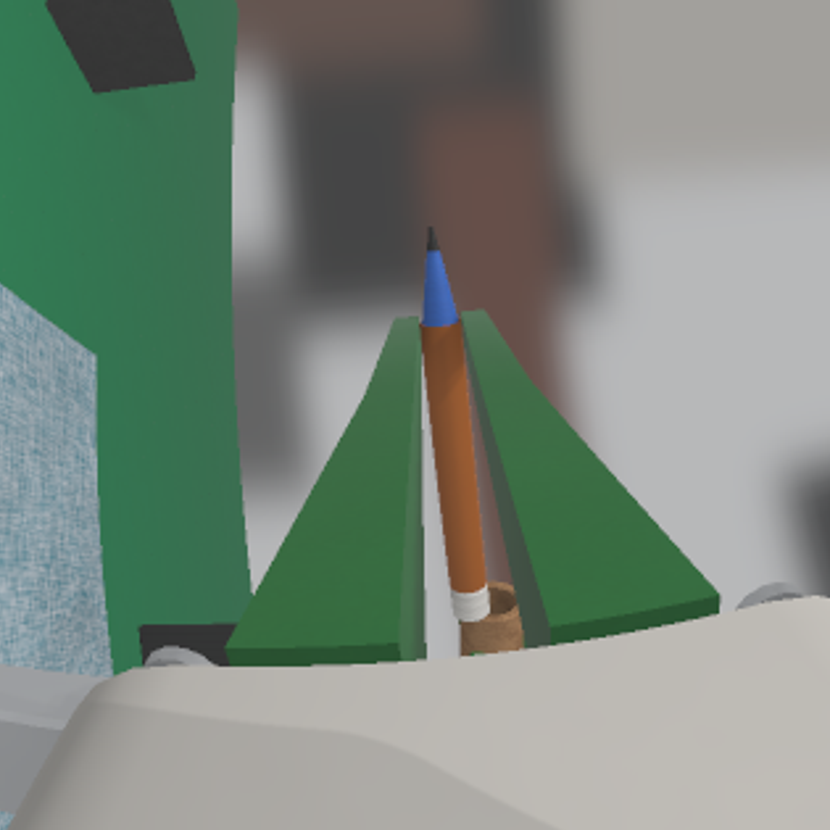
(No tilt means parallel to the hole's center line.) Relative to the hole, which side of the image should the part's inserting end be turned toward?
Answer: Left
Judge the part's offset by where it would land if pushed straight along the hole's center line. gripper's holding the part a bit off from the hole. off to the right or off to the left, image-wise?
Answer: to the left
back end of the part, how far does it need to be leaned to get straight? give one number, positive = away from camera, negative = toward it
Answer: -4°
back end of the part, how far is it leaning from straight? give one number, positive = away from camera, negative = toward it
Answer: +4°
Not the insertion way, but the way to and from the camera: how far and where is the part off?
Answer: 8.4 mm too close to the camera
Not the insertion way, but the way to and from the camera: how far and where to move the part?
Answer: 8.4 mm farther from the camera
